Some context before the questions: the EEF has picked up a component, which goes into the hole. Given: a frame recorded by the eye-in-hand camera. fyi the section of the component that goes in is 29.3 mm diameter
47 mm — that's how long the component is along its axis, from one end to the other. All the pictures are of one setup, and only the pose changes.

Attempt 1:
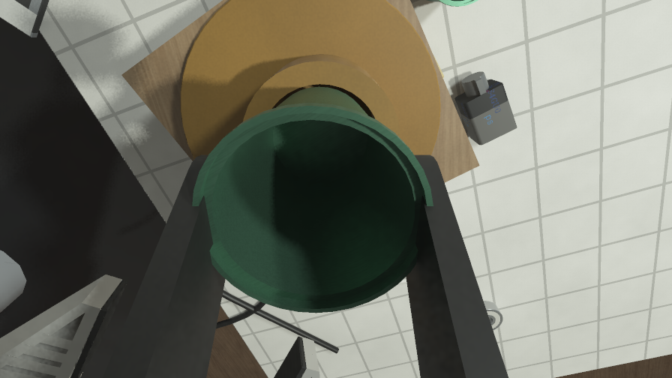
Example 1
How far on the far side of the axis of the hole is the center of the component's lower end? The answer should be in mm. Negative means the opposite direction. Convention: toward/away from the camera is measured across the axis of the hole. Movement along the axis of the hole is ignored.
-2

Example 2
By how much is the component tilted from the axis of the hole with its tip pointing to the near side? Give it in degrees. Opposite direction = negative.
0

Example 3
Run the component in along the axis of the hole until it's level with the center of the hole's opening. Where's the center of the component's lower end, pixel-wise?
(320, 138)

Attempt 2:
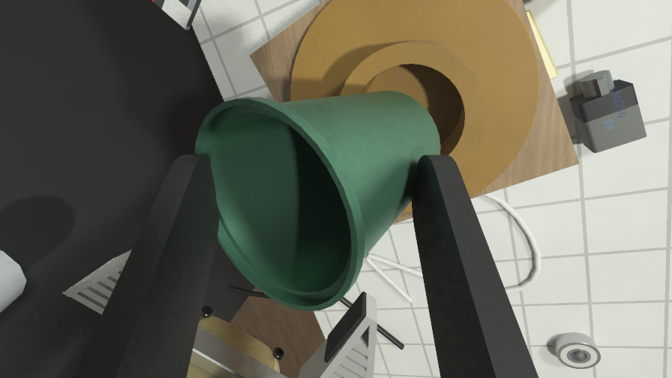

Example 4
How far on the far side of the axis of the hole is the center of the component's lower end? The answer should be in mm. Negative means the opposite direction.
+3

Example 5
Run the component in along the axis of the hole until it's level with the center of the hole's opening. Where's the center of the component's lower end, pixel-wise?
(396, 127)

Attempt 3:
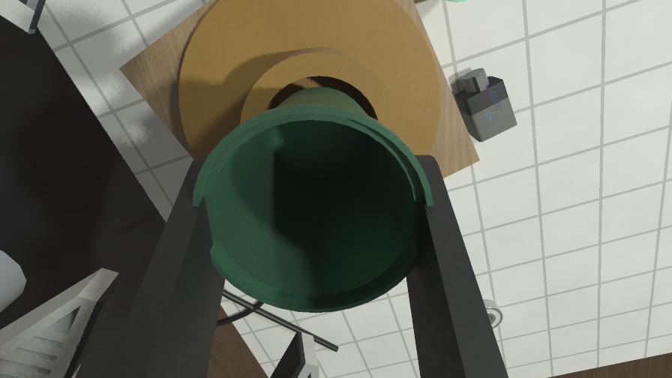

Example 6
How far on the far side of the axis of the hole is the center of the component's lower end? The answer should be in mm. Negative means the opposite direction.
0

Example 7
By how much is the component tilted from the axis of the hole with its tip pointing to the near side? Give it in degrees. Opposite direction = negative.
0

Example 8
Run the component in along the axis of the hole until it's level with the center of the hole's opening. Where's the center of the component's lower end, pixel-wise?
(320, 138)
